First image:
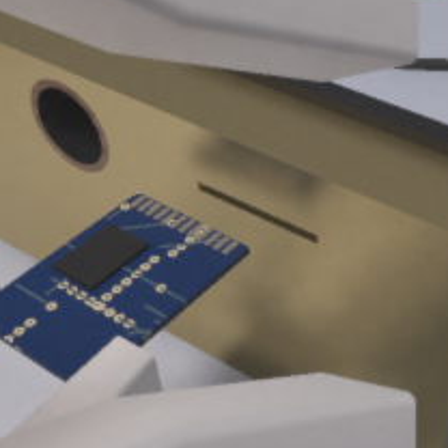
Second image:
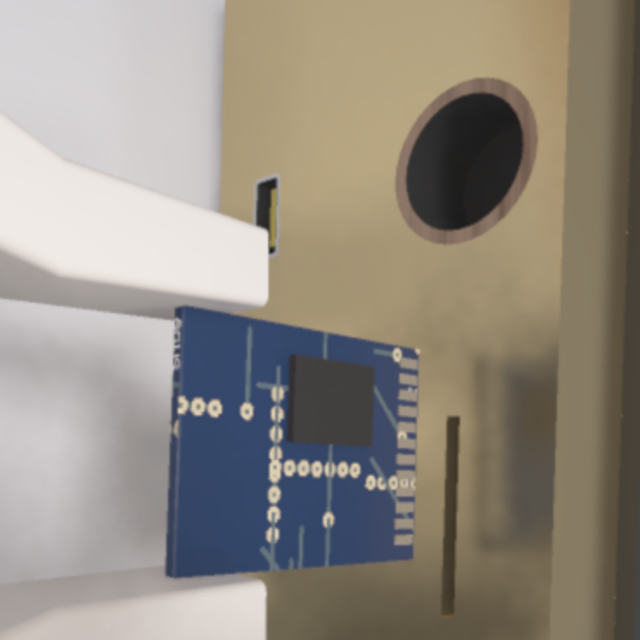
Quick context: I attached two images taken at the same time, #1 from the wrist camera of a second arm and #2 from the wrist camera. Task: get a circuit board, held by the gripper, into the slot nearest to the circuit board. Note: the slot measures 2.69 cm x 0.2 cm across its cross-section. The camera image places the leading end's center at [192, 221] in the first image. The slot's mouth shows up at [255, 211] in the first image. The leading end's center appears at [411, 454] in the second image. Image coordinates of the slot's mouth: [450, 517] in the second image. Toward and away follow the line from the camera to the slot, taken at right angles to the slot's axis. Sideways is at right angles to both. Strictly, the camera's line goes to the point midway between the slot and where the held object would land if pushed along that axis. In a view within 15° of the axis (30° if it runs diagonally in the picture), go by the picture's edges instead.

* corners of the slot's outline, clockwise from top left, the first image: [197, 181], [318, 235], [318, 244], [198, 189]
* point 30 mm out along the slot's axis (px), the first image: [140, 314]
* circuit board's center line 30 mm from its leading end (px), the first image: [62, 322]
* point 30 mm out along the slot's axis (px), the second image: [288, 531]
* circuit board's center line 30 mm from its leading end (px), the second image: [233, 444]
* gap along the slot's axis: 7.6 mm
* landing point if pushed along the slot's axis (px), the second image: [447, 454]
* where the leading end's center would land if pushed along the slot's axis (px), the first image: [219, 198]

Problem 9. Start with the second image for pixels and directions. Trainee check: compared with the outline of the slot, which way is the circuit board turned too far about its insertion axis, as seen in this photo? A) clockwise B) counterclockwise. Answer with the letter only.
B

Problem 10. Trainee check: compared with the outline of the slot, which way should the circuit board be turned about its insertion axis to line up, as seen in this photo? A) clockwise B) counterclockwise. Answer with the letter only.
A

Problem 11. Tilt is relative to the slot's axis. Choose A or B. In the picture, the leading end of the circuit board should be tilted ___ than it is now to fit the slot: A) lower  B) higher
B

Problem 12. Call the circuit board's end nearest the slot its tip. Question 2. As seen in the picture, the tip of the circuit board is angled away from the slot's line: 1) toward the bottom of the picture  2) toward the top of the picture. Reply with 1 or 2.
1

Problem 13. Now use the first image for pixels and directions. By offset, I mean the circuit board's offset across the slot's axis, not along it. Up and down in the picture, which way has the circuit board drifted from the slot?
Up

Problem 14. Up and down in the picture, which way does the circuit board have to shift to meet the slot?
Down
